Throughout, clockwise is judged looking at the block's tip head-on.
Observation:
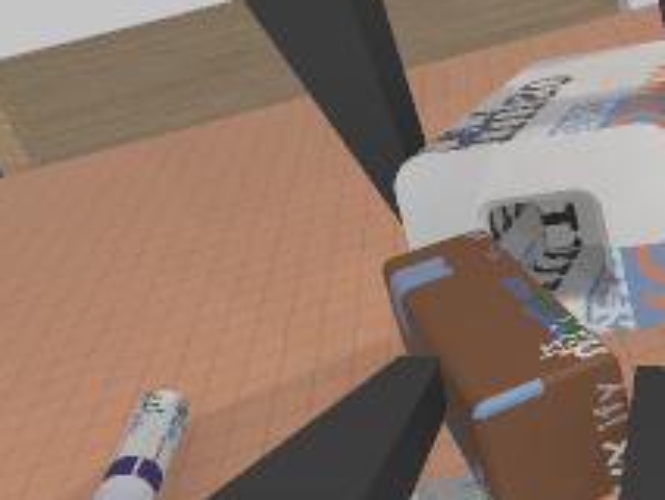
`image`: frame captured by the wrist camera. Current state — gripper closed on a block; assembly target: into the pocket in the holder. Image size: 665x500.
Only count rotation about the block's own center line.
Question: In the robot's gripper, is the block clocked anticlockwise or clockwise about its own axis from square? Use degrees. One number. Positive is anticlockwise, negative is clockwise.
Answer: -14
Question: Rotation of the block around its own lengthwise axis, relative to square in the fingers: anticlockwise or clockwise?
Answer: Clockwise
